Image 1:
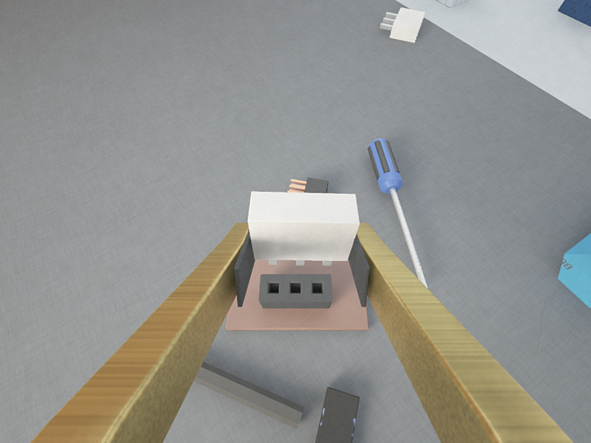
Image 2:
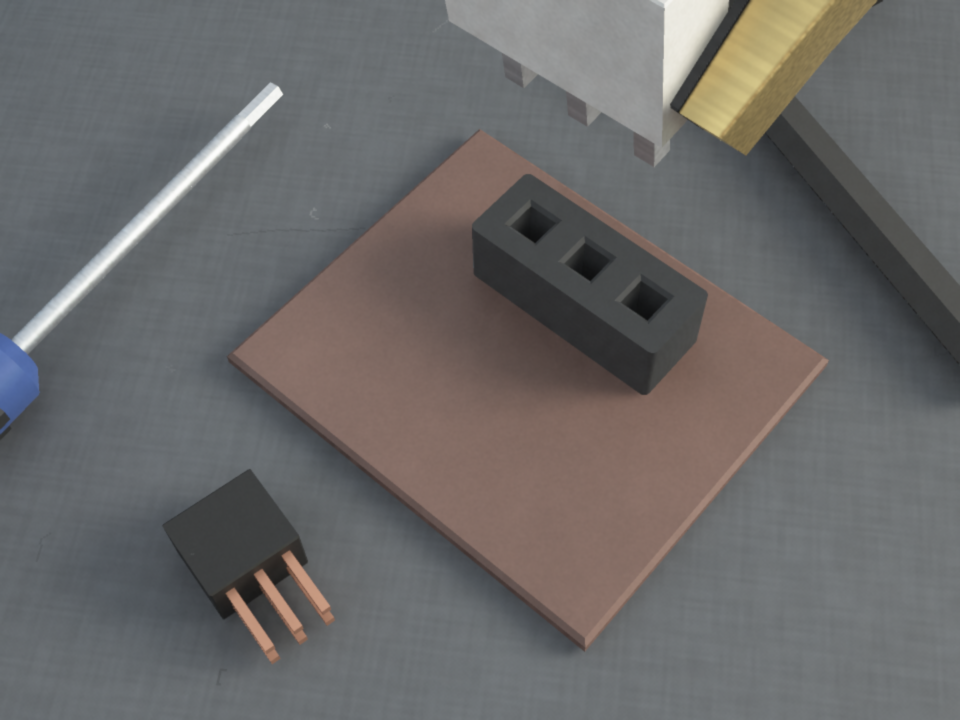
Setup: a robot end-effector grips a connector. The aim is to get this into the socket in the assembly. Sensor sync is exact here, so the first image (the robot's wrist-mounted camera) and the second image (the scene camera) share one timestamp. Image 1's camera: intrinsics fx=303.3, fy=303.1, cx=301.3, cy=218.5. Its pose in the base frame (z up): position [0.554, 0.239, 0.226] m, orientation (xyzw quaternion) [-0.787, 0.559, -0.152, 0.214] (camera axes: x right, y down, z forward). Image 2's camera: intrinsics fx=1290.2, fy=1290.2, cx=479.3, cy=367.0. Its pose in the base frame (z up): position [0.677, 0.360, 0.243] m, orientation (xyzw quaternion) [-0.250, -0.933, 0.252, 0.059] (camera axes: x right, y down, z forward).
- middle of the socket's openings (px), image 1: x=295, y=287
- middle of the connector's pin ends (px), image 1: x=300, y=261
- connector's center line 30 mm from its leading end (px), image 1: x=302, y=222
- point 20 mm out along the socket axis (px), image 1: x=294, y=275
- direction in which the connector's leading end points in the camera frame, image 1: [-0.04, 0.59, 0.81]
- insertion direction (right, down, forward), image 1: [0.00, 0.51, 0.86]
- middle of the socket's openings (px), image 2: x=587, y=259
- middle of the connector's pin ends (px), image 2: x=585, y=112
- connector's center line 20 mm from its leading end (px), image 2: x=579, y=17
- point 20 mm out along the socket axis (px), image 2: x=595, y=185
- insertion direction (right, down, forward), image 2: [0.02, 0.50, 0.87]
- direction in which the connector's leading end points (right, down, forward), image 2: [0.11, 0.45, 0.89]
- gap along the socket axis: 35 mm
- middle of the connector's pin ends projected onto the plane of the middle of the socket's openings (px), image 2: x=573, y=253
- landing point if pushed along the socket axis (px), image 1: x=300, y=286

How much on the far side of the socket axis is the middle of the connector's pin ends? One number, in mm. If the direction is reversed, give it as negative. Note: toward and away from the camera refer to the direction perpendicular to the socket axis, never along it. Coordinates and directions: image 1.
0

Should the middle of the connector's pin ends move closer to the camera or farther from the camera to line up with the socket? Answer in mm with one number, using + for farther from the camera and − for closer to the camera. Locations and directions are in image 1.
0

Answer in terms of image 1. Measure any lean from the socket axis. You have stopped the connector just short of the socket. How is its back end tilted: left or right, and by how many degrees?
Right, 2°

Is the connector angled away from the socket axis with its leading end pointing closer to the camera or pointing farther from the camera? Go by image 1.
closer

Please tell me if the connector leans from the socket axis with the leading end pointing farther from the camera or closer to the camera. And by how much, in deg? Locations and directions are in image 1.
closer, 6 degrees

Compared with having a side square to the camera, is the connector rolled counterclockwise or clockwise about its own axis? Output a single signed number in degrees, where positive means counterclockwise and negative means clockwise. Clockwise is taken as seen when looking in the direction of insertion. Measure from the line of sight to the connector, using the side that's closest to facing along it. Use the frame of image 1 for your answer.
4

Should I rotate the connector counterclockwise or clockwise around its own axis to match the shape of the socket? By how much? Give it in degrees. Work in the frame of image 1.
0 degrees

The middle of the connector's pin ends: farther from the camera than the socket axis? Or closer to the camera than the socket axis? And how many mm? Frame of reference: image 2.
farther, 1 mm

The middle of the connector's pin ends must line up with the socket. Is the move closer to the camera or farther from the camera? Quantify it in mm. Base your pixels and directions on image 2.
closer, 1 mm
